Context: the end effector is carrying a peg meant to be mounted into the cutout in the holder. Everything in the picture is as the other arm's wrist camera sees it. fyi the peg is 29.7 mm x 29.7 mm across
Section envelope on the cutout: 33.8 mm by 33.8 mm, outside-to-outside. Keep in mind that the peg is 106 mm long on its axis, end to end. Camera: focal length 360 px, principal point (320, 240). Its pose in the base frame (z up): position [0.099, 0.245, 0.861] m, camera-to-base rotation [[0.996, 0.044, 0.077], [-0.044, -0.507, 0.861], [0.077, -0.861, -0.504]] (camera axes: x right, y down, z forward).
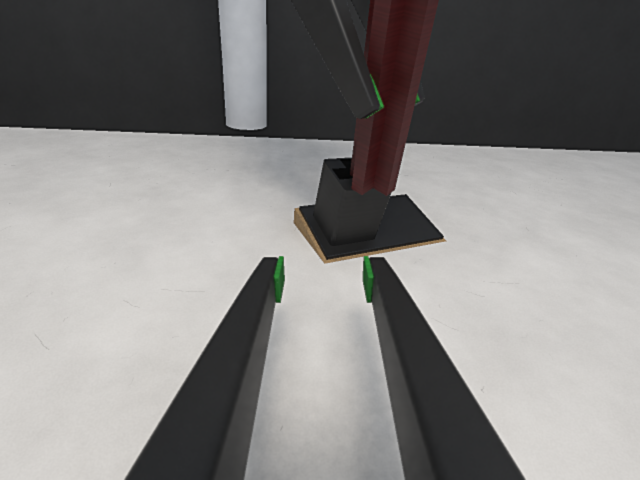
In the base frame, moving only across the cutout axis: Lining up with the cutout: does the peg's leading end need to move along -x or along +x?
-x
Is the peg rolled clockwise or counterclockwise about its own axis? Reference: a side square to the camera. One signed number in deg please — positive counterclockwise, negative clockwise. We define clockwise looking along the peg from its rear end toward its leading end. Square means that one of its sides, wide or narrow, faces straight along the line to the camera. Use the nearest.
-33
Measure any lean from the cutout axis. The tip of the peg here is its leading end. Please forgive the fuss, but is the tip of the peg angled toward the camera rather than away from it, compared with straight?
No
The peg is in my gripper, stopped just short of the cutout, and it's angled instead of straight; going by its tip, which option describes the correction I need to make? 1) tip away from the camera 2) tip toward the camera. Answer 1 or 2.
2
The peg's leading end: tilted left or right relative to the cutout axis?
Right
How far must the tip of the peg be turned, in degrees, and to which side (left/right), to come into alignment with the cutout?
6 degrees, left
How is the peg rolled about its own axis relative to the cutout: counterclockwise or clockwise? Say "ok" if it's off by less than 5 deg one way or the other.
Counterclockwise
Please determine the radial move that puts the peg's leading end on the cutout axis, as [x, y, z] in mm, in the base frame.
[-6.7, 13.2, 3.4]
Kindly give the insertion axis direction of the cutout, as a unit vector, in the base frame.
[-0.08, 0.21, -0.97]
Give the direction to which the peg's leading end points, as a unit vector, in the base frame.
[0.05, 0.25, -0.97]
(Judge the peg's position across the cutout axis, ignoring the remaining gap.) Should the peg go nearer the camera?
No
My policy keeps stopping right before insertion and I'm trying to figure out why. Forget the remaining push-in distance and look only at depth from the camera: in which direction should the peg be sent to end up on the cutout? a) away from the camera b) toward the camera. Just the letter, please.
a
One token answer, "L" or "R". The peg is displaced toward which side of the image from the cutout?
R
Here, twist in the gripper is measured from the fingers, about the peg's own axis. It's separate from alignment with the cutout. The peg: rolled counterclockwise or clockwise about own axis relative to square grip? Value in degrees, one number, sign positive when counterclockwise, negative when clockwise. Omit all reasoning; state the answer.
-1
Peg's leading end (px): (371, 182)
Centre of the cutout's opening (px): (358, 172)
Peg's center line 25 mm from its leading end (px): (377, 147)
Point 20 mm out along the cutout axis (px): (366, 144)
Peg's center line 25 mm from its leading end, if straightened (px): (383, 146)
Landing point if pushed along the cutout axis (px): (371, 185)
